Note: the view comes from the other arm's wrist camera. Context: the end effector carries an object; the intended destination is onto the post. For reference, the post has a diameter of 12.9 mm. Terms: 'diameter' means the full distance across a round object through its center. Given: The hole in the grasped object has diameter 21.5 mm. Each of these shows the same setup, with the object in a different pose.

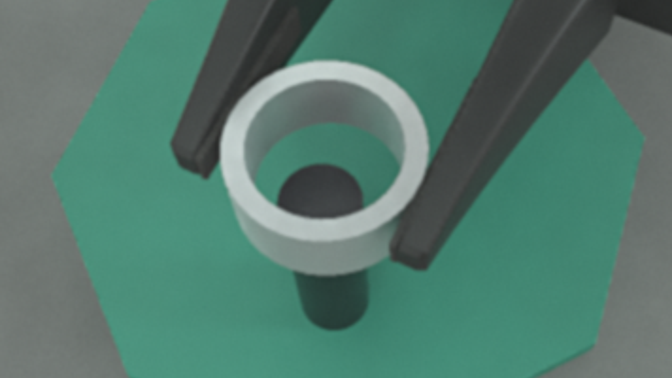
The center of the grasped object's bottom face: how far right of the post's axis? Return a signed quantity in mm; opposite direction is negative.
2
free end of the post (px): (320, 201)
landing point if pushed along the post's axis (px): (331, 204)
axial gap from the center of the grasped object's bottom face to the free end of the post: 6 mm

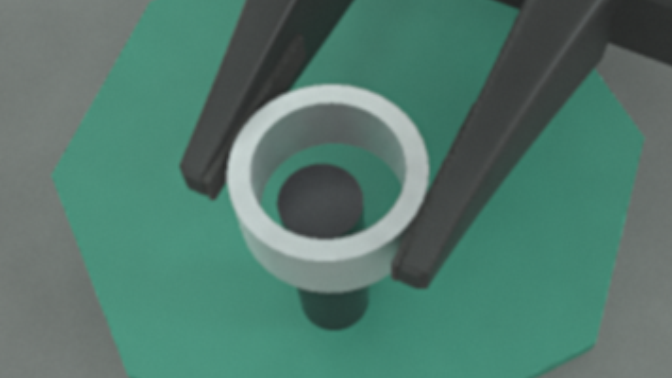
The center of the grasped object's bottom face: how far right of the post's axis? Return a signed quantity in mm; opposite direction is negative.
2
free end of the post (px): (320, 201)
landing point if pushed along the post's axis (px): (333, 207)
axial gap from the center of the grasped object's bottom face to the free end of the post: 0 mm

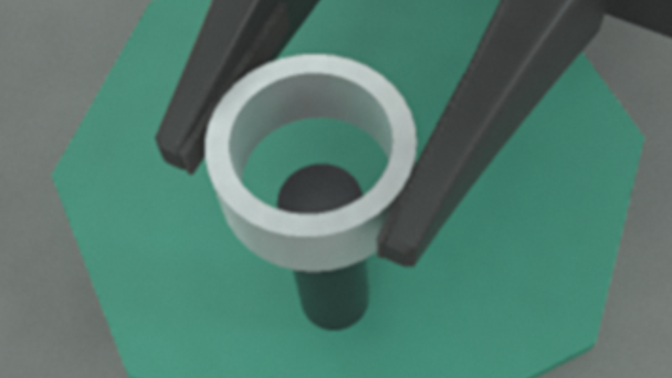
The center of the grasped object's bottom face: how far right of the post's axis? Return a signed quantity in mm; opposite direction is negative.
0
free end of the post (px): (320, 201)
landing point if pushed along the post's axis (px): (320, 205)
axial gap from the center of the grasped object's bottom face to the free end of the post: 7 mm

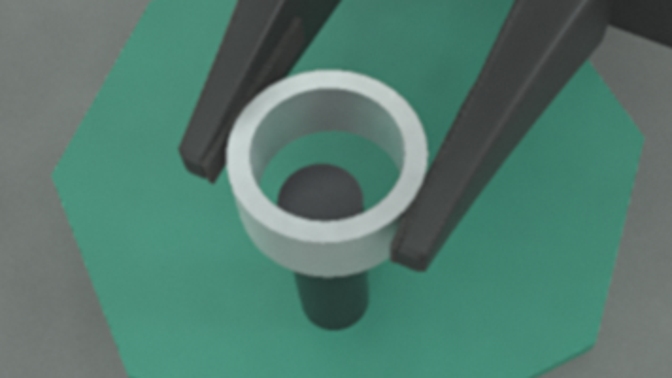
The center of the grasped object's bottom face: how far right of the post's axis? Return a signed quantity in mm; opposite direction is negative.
2
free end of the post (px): (320, 201)
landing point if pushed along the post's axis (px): (331, 195)
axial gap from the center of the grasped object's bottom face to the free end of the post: 1 mm

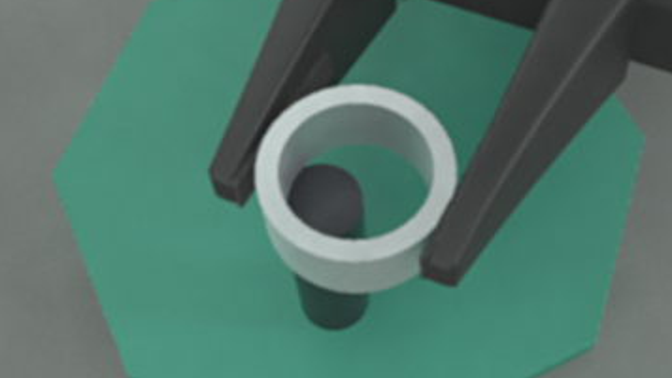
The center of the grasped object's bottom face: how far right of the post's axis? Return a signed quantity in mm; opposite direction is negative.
6
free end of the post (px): (320, 201)
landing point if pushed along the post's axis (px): (358, 208)
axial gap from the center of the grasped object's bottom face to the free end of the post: 1 mm
